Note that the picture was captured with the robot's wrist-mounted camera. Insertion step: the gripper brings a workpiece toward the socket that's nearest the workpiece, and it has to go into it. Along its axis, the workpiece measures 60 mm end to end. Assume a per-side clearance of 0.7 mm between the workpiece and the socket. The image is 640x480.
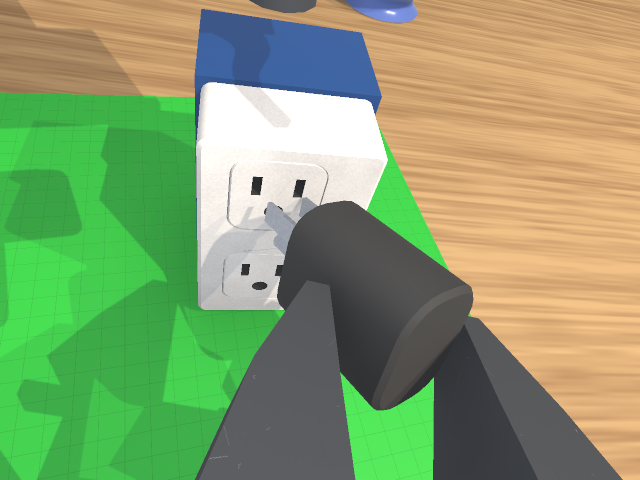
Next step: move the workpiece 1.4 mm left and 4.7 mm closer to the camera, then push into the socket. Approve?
No. Tilt the workpiece's back end 31° left and 12° farther from the camera, pivoting on its tip. Turn it 9° counterclockwise, as seen from its back end. Then make that move, and slide it straight in.
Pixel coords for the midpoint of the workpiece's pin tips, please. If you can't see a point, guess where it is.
(282, 222)
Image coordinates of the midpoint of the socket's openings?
(275, 199)
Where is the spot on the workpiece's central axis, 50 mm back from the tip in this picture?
(396, 326)
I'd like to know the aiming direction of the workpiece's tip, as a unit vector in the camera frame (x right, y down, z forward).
[-0.60, -0.52, 0.61]
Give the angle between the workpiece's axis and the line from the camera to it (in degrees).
48°
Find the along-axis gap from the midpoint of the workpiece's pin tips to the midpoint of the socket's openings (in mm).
5.6 mm
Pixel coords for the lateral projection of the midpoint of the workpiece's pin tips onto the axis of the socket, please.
(276, 213)
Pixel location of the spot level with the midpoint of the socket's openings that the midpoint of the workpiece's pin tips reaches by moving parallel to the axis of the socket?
(281, 209)
